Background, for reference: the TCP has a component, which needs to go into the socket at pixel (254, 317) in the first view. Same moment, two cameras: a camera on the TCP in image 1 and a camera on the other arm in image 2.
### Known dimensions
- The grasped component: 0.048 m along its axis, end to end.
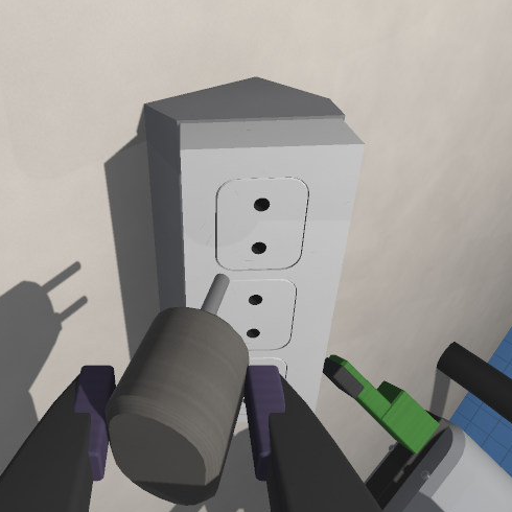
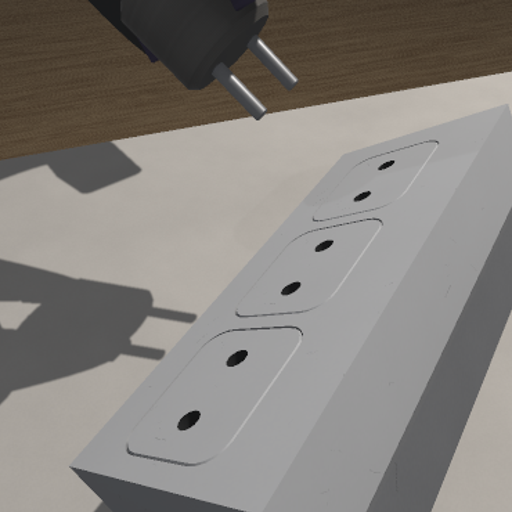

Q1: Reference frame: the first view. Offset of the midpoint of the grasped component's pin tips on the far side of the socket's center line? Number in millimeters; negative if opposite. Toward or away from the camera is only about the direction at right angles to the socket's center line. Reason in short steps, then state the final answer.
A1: The first view: tip at (221, 301), socket at (254, 317)
The second view: tip at (279, 100), socket at (308, 266)
Let g be the gap along the axis, d the offset away from the first view's camera, and s the offset to the right in the first view
s ≈ -10.4 mm
In the first view it looks -5.7 mm out along the axis: 0.73 g + 0.68 d + 0.03 s = -5.7
In the second view it looks 47.3 mm out along the axis: 0.92 g - 0.33 d - 0.22 s = 47.3
Solving: g = 33.3 mm, d = -43.6 mm
Answer: -43.6
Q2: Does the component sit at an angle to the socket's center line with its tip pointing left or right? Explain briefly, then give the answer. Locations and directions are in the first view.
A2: Tip at (221, 301)
30 mm back along its center line: (186, 388)
If it were straight, that would be at (231, 393)
The difference has a component of 44.9 px left
At about 4.13 px/mm, that's 44.9 / 4.13 = 10.9 mm
Its rear end leans asin(10.9 / 30) = 21° that way, so its tip points right
Answer: right
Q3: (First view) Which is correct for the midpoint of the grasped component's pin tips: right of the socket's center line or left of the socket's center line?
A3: left
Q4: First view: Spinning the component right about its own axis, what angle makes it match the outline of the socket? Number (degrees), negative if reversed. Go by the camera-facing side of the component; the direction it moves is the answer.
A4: -2
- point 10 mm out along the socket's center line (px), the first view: (258, 336)
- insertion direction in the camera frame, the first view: [0.00, -0.48, 0.88]
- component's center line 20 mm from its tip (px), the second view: (230, 49)
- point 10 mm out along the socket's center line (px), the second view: (290, 234)
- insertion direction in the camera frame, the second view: [0.47, 0.75, 0.46]
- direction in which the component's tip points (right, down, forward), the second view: [0.71, 0.67, 0.19]
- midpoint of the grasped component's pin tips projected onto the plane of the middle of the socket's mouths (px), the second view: (326, 197)
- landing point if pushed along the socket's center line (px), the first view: (213, 235)
